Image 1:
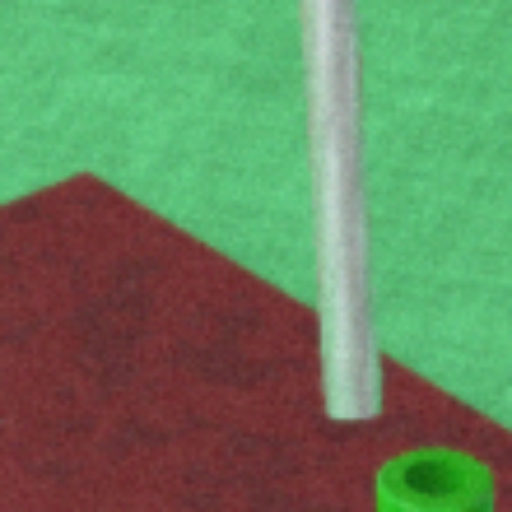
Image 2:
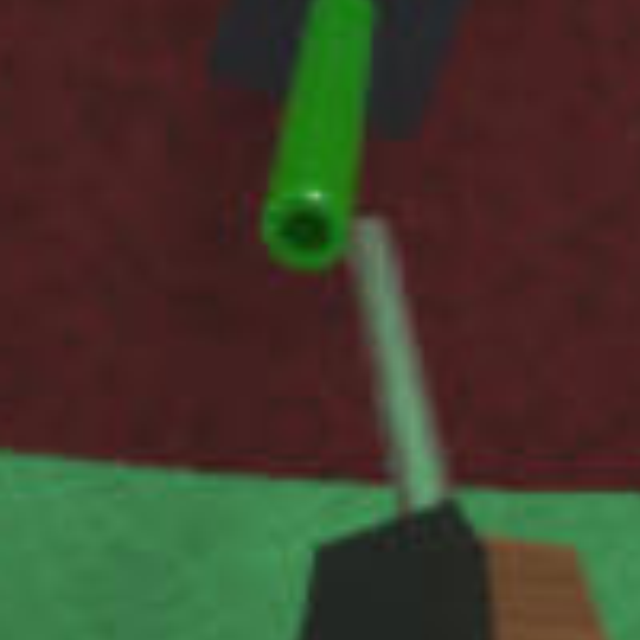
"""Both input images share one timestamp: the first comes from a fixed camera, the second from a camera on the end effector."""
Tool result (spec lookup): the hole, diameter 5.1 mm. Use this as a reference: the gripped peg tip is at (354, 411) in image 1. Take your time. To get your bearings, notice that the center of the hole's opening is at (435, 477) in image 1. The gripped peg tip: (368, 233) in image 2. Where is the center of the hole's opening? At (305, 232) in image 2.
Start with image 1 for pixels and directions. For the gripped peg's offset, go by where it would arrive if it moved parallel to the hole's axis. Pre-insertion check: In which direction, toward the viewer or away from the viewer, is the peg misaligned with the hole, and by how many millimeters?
Away from the viewer, 3.1 mm
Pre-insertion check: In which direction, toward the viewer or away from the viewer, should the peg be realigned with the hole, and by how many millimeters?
Toward the viewer, 3.1 mm
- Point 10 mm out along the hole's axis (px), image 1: (436, 370)
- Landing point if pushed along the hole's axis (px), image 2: (370, 213)
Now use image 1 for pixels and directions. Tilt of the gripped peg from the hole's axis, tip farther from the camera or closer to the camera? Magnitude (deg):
8.3 degrees closer
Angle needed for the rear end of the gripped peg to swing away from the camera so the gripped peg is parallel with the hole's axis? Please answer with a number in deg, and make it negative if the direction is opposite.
-8.3
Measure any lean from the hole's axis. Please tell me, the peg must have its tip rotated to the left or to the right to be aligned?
To the left.
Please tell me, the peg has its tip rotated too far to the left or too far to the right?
Too far to the right.
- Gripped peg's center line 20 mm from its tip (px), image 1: (340, 176)
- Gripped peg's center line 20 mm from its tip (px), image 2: (393, 354)
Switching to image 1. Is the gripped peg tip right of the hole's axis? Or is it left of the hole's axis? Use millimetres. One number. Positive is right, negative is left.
-6.4
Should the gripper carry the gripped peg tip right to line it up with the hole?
Yes
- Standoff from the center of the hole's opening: 4.2 mm
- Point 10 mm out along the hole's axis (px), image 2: (297, 283)
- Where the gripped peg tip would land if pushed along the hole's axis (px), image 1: (354, 456)
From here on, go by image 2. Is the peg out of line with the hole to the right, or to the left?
right
